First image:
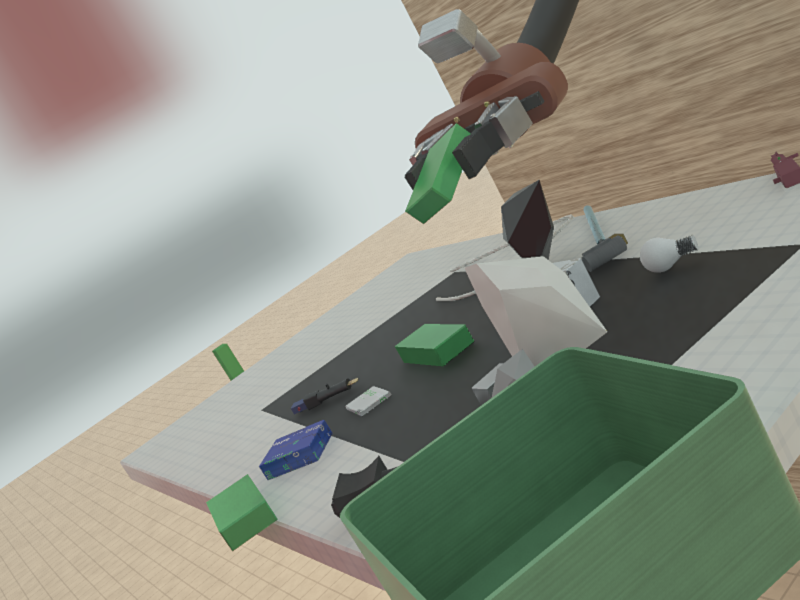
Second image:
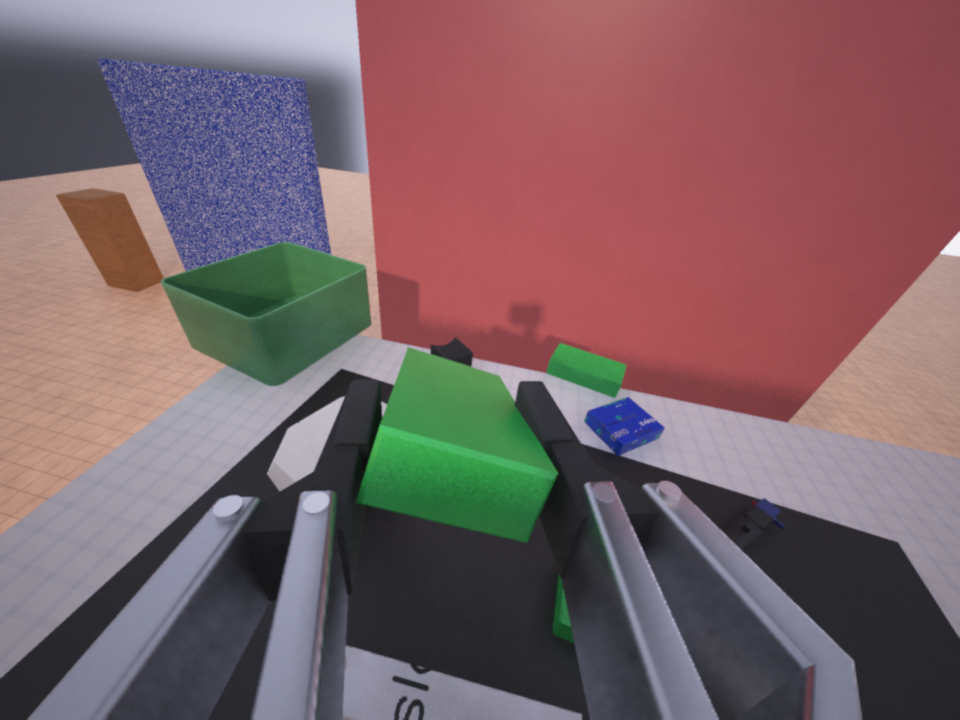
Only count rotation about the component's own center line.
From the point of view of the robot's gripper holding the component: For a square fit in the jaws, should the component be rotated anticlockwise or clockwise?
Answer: Anticlockwise

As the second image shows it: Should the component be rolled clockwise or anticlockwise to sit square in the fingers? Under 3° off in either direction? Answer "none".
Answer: Anticlockwise

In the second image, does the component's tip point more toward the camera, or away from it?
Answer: Away

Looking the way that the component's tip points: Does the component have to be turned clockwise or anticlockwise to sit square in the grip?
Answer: Anticlockwise

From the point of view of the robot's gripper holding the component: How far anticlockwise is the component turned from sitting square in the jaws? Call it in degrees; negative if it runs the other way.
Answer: -16
